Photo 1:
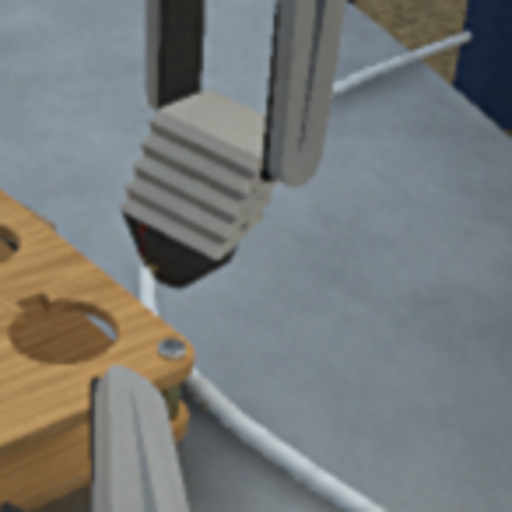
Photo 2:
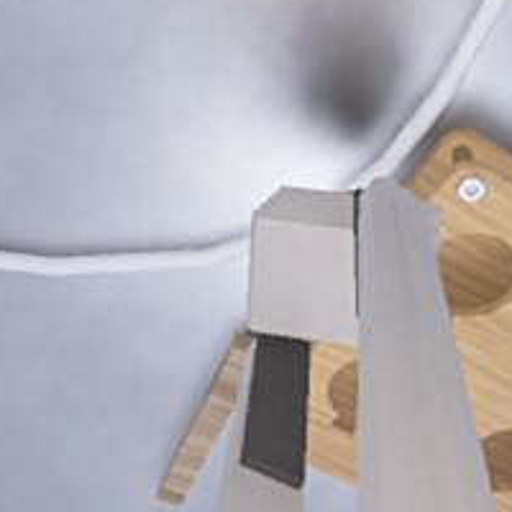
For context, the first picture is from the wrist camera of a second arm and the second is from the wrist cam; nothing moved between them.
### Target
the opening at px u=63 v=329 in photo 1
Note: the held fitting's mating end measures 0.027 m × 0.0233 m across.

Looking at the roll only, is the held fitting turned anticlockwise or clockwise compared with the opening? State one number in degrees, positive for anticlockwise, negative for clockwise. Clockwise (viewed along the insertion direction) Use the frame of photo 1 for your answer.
29
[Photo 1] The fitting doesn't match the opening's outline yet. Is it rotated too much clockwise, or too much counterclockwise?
It's rotated too much counterclockwise.
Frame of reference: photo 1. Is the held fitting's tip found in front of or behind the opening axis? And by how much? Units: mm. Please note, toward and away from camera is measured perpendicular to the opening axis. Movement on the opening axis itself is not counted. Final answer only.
Behind, 18.2 mm
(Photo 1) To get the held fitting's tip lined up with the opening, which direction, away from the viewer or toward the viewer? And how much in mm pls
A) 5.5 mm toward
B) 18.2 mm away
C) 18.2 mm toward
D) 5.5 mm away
C
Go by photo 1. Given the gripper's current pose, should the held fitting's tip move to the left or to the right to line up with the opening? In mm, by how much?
Left, 23.7 mm
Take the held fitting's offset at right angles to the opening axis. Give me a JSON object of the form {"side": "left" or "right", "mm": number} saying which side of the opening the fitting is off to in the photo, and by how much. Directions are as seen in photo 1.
{"side": "right", "mm": 23.7}
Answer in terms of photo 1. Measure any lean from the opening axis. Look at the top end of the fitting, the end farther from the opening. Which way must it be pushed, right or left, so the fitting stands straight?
Left
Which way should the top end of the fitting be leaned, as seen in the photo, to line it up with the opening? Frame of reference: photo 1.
Left
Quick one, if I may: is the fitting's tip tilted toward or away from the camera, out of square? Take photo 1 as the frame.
Toward
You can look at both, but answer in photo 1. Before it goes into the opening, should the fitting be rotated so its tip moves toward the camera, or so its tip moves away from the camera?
It should be rotated so its tip moves away from the camera.
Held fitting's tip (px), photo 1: x=169, y=277
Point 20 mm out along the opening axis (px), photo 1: x=61, y=251
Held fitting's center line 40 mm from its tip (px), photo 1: x=230, y=124
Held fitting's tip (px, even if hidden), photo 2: x=367, y=228
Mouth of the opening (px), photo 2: x=472, y=276
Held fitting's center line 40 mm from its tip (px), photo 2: x=335, y=284
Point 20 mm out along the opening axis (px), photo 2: x=484, y=325
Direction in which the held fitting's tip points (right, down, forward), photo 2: [0.19, -0.27, 0.95]
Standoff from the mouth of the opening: 2.6 mm
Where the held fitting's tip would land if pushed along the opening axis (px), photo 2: x=367, y=222
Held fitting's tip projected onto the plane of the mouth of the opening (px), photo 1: x=168, y=286
